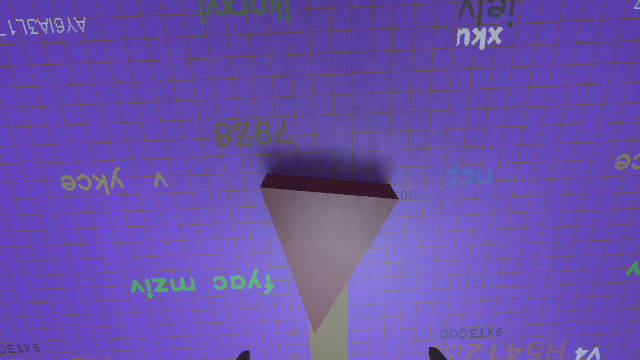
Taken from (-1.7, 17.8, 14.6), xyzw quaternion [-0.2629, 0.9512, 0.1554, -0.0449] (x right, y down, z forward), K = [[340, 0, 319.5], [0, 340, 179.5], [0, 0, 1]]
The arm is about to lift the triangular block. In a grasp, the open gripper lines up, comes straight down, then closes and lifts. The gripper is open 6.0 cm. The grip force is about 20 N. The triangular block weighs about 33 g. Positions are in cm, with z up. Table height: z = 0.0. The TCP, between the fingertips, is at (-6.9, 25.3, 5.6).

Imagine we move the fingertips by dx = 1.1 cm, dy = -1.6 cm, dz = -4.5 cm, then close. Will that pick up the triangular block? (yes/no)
yes
